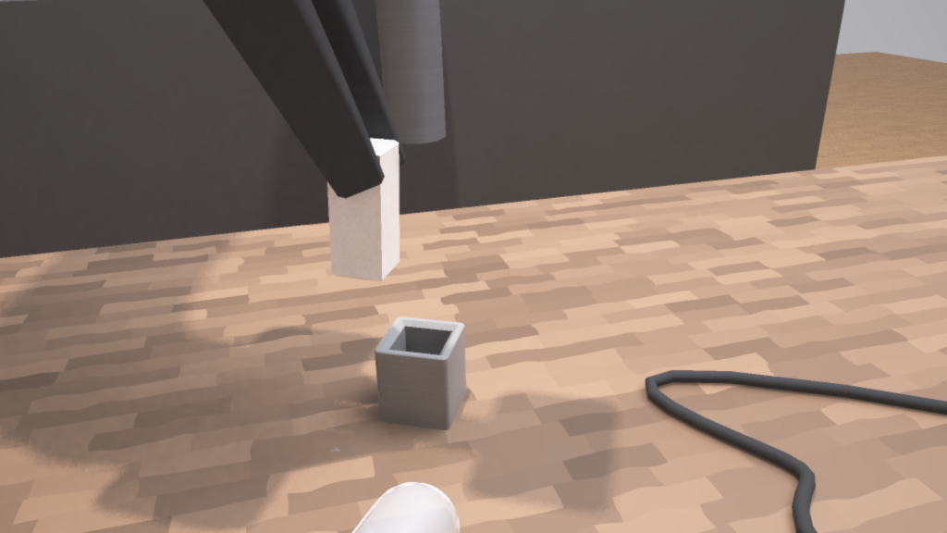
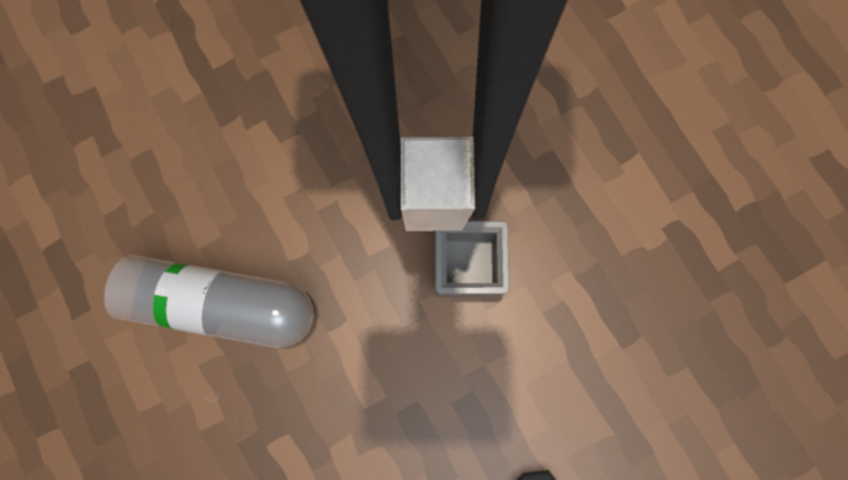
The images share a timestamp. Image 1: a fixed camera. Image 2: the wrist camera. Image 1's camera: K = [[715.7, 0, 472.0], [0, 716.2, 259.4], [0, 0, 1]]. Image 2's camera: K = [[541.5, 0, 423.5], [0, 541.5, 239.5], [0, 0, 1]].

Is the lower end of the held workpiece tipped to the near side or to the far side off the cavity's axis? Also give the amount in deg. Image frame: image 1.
1° to the near side
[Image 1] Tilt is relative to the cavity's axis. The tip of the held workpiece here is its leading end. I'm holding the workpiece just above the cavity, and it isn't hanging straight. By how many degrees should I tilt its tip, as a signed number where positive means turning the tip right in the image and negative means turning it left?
3°
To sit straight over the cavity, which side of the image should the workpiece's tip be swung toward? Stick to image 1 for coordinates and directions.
Right
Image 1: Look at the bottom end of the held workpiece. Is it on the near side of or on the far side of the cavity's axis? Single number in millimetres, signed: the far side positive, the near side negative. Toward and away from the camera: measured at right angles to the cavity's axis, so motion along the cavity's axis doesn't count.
-8
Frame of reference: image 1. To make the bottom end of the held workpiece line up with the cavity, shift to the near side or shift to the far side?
far side
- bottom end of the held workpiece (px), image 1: (366, 270)
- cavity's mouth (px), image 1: (420, 336)
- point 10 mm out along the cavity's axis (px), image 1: (419, 311)
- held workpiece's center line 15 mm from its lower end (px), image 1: (365, 226)
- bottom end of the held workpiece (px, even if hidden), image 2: (433, 203)
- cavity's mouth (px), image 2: (472, 257)
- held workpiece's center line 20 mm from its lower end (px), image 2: (435, 190)
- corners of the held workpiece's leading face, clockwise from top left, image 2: (409, 180), (457, 179), (458, 227), (409, 228)
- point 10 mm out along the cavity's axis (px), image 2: (474, 253)
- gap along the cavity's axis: 30 mm
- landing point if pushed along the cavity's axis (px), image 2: (434, 222)
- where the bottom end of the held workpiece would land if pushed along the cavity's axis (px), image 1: (373, 351)
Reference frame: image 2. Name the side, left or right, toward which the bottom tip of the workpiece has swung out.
left
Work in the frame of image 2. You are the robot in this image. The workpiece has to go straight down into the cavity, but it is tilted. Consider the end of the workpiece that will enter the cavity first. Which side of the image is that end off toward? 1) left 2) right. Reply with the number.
1
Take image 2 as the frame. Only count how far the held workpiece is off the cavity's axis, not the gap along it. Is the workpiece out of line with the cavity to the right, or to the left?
left
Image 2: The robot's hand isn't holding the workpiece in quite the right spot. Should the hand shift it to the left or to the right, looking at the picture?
It should shift it to the right.
